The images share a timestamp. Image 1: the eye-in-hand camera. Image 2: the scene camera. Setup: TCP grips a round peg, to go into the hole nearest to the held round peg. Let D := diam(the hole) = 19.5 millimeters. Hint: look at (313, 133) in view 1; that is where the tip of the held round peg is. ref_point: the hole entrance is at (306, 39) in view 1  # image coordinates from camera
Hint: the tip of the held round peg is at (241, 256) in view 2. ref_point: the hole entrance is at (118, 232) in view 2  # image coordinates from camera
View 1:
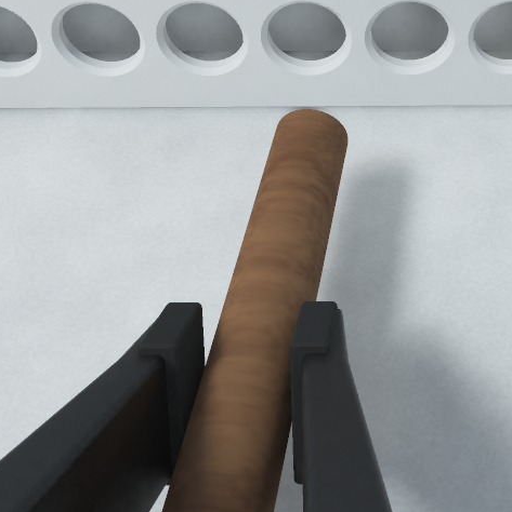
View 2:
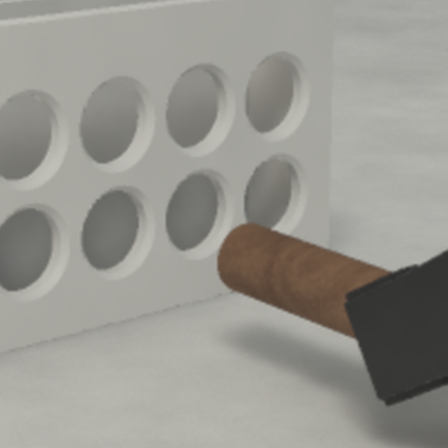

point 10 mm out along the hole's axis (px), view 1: (303, 63)
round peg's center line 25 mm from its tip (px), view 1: (291, 220)
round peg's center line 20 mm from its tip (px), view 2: (300, 278)
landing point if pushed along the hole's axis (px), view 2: (133, 223)
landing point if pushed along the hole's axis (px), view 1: (323, 34)
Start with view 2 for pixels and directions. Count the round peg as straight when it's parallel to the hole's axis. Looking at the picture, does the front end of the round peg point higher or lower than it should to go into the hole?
higher
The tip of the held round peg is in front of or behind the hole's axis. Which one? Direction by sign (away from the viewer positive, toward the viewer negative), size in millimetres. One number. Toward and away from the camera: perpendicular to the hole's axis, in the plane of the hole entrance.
3
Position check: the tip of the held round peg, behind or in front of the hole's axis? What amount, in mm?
behind, 3 mm
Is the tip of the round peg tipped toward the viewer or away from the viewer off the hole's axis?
away
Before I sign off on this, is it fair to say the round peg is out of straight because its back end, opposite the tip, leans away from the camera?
No
